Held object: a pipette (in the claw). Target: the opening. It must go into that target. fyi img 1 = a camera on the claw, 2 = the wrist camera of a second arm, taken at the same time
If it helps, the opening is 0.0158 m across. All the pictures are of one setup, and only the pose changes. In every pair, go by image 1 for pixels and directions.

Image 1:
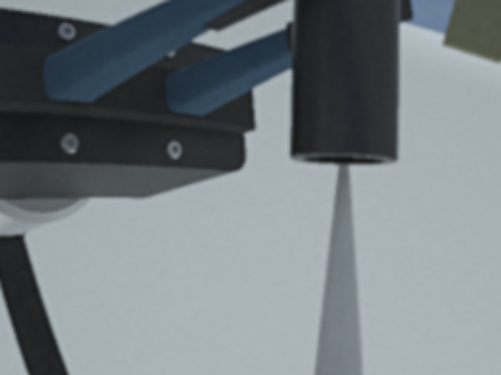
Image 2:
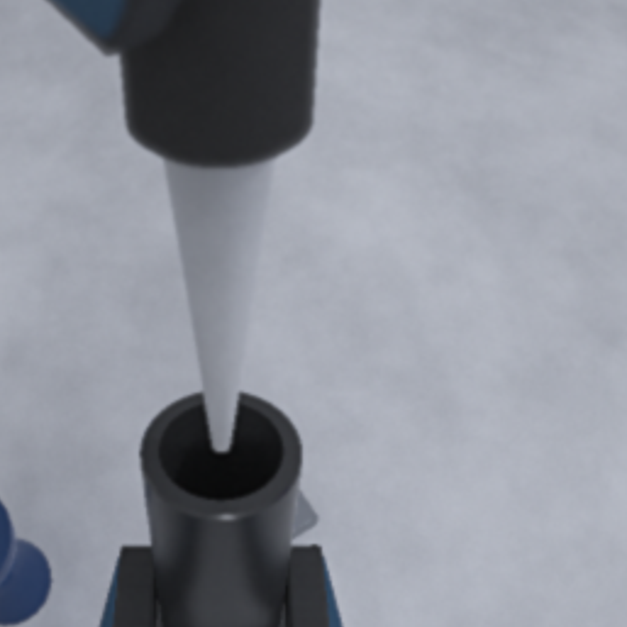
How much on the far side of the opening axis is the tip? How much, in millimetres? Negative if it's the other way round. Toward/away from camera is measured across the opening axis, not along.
0
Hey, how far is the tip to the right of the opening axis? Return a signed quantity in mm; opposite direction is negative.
0
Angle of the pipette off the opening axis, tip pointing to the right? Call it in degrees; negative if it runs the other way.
0.0
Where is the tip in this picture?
(343, 164)

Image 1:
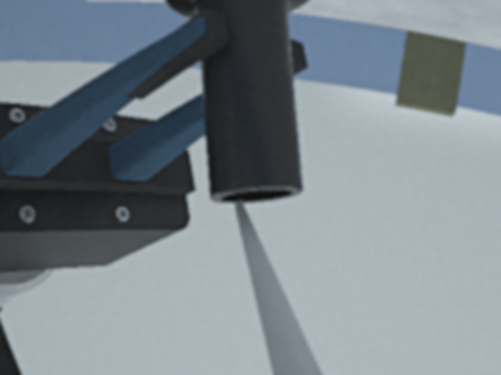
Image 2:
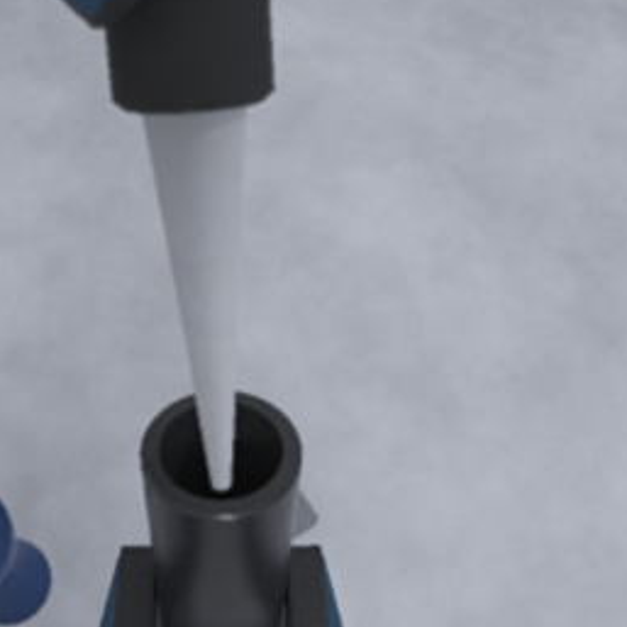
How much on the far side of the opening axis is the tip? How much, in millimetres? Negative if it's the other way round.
4
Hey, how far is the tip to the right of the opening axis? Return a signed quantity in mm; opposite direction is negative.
-4
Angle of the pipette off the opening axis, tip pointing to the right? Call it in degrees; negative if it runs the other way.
-12.7
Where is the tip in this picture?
(238, 202)

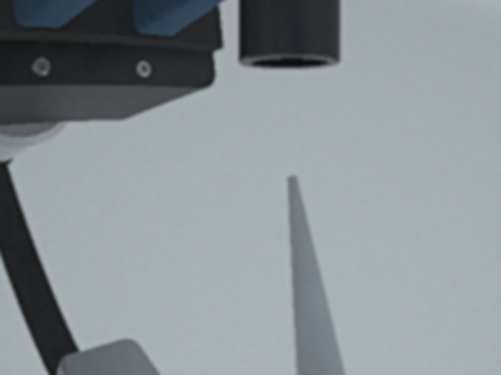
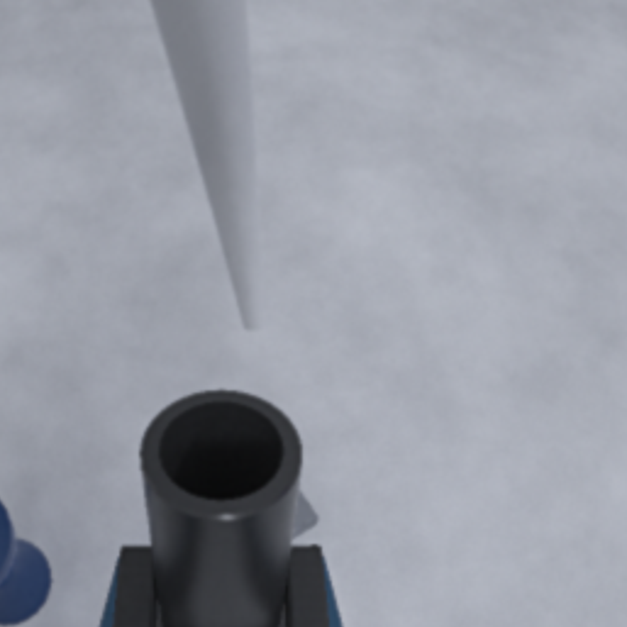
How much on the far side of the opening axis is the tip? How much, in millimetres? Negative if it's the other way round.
4
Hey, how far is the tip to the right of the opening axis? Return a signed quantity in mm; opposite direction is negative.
0
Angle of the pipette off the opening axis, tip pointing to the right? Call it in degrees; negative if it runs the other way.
-7.3
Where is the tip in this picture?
(292, 177)

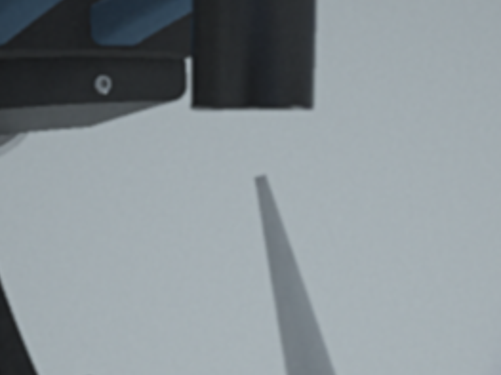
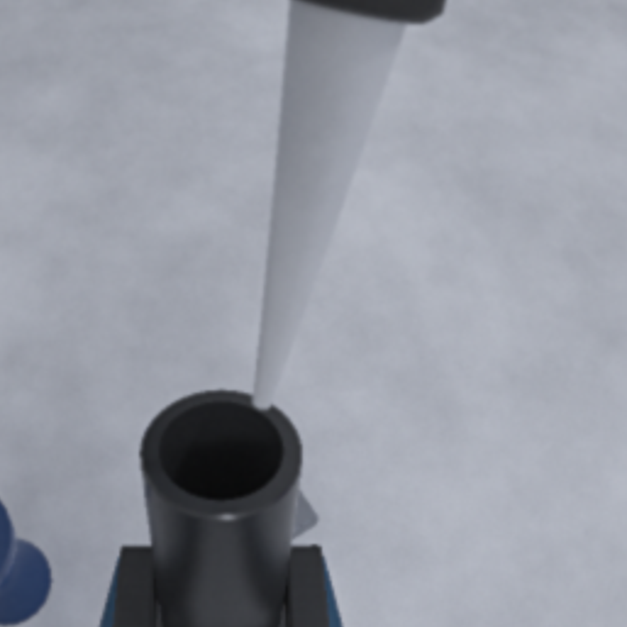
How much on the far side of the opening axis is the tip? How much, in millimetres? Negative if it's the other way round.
5
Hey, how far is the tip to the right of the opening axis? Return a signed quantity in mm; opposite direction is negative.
1
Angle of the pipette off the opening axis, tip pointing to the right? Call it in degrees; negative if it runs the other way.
-14.4
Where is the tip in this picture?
(260, 175)
